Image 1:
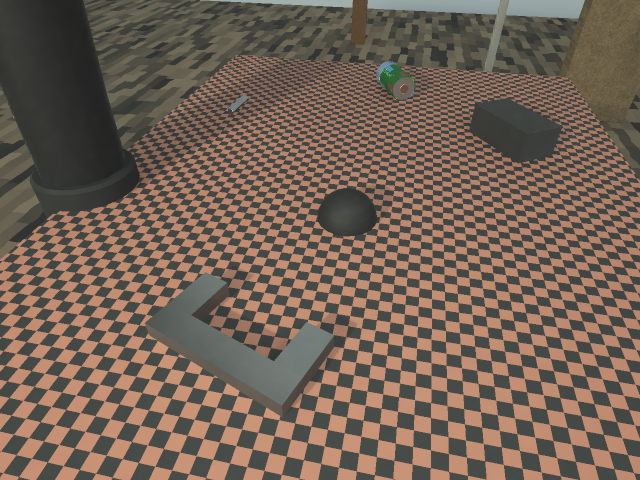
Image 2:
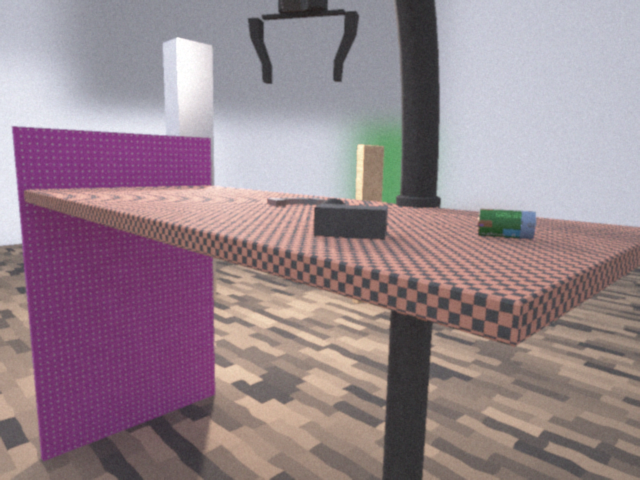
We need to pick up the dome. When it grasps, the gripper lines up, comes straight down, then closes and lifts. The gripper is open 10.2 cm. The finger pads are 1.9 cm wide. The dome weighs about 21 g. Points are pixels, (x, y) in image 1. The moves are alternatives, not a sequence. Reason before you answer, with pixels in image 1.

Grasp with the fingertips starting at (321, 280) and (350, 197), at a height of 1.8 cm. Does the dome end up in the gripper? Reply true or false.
Way in: a finger hits the dome at (348, 190).
Answer: false

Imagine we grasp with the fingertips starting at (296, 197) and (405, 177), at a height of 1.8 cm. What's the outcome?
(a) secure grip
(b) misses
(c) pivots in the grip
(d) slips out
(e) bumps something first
Way in: clear.
The fingers overlap it by 0.6 cm from their tips.
They meet a corner or a slope.
That's too steep for friction to hold.
Answer: d
